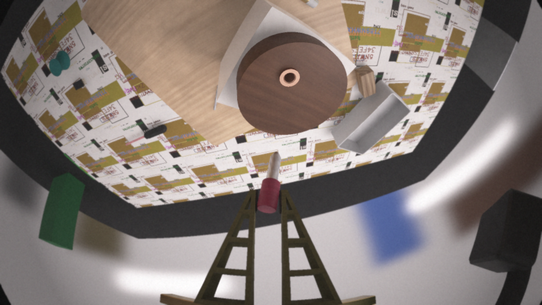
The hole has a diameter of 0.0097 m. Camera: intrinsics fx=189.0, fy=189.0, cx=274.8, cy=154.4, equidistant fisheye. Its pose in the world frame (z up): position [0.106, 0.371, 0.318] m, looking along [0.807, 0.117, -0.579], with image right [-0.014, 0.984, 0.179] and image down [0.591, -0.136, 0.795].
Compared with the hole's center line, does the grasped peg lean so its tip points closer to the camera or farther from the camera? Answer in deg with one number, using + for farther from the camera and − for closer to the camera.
8
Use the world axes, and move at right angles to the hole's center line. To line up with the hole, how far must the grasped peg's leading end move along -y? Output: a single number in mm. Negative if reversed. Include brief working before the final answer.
Move right ≈ 29.4 mm, along [-0.27, 0.96, 0.00]
Move farther from the camera ≈ -25.7 mm, along [0.96, 0.27, 0.00]
y: 29.4 × 0.96 + -25.7 × 0.27 = 21.3 mm
So: -21.3
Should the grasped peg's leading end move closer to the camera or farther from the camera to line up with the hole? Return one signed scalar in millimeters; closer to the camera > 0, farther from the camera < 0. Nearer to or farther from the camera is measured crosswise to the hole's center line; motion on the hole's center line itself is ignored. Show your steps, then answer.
Tip at (276, 153), hole at (289, 78)
Gap along the axis ≈ 54.4 mm
Pushed straight in, it lands at (266, 108)
Its miss has a component of 22.0 px farther from the camera
Scale that way ≈ 0.86 px/mm
Offset = 22.0 / 0.86 = 25.6 mm
So: 25.6
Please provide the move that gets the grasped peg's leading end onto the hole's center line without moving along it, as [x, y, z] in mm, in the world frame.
[-32.7, 21.3, 0.0]
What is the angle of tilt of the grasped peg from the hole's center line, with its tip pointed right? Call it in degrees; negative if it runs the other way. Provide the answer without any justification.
17
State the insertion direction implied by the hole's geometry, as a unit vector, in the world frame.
[0.00, 0.00, -1.00]
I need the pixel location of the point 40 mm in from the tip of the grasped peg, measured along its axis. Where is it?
(268, 198)
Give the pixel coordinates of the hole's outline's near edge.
(288, 73)
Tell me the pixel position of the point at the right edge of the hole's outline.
(295, 76)
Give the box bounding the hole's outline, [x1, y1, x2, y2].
[284, 73, 295, 82]
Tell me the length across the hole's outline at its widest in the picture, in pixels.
11 px
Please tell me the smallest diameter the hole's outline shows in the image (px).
9 px
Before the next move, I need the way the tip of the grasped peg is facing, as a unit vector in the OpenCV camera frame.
[0.14, -0.77, 0.63]
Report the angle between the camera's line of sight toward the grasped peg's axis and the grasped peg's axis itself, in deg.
51°
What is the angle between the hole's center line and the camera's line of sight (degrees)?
34°
